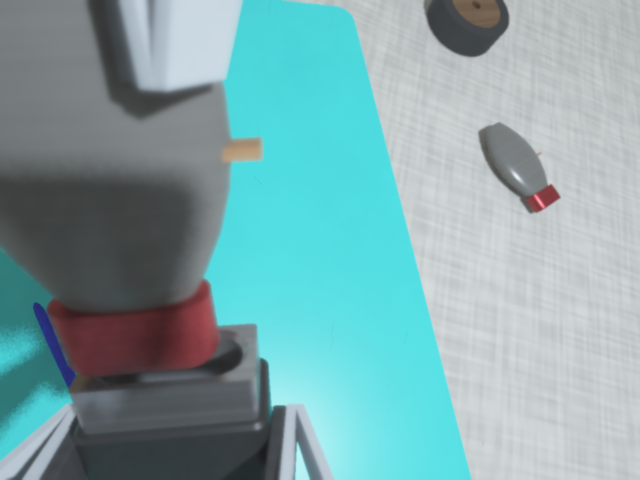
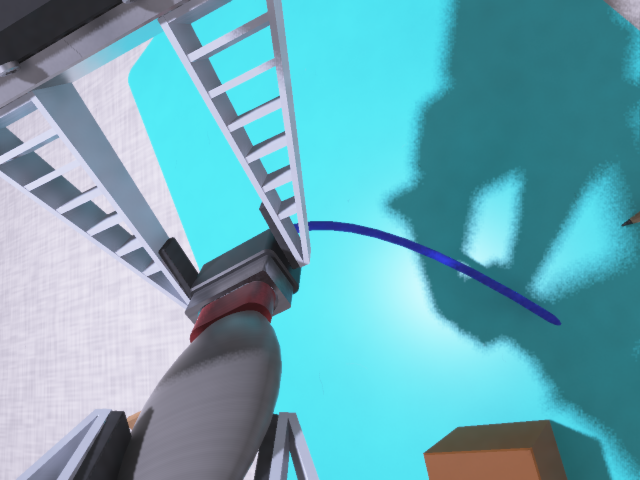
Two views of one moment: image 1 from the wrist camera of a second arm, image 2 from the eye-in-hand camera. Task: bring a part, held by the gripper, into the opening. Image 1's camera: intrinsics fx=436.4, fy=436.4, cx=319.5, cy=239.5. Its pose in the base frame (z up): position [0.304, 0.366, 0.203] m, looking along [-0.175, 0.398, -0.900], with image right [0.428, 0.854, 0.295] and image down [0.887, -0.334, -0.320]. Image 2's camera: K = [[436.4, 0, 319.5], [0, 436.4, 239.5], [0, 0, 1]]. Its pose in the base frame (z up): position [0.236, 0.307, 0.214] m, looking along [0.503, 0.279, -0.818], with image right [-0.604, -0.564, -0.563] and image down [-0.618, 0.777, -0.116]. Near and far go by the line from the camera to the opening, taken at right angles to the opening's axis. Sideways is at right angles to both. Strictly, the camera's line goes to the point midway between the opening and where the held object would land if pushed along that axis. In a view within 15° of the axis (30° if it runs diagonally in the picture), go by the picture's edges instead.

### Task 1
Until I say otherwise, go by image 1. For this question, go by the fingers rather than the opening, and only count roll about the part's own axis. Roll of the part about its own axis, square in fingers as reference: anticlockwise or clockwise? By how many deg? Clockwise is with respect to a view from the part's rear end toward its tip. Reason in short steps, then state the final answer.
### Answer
Across its tip, its midline runs from (76, 358) to (216, 346)
Square in the fingers, that would run from (98, 335) to (202, 372)
So it's rolled about 30° anticlockwise
Final answer: 30 degrees anticlockwise
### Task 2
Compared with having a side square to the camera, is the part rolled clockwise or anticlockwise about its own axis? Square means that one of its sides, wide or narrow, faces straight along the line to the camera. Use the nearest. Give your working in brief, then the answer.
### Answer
Across its tip, its midline runs from (76, 358) to (216, 346)
Square to the camera, that would run from (71, 378) to (213, 329)
So it's rolled about 23° clockwise
Final answer: clockwise
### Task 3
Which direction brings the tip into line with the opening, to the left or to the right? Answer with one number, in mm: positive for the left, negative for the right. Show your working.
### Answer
Tip at (147, 352), opening at (171, 354)
Gap along the axis ≈ 2.9 mm
Pushed straight in, it lands at (150, 367)
Its miss has a component of 23.2 px to the left
Scale that way ≈ 6.89 px/mm
Offset = 23.2 / 6.89 = 3.4 mm
Final answer: -3.4
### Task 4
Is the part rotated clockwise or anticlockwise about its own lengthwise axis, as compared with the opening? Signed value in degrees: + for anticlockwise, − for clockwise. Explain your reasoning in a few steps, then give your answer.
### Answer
Across its tip, its midline runs from (76, 358) to (216, 346)
Matched to the opening, that would run from (76, 359) to (216, 346)
So it's rolled about 1° clockwise
Final answer: -1
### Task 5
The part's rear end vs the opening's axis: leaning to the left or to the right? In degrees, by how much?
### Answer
2 degrees left
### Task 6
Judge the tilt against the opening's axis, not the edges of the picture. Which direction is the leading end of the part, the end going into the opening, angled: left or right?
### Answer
right
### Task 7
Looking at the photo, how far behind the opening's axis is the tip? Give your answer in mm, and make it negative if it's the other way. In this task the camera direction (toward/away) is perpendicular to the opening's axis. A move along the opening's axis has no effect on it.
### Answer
-1.5
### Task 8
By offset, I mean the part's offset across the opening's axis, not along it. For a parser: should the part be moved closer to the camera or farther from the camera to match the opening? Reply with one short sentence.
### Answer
It should be moved farther from the camera.
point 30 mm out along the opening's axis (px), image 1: (135, 175)
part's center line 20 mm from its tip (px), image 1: (114, 235)
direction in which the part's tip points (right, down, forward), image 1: [0.03, 0.88, 0.47]
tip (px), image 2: (237, 305)
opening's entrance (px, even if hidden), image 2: (237, 309)
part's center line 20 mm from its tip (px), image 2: (221, 355)
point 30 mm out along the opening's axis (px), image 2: (209, 393)
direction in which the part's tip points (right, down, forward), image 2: [0.01, -0.42, 0.91]
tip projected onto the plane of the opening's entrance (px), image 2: (240, 298)
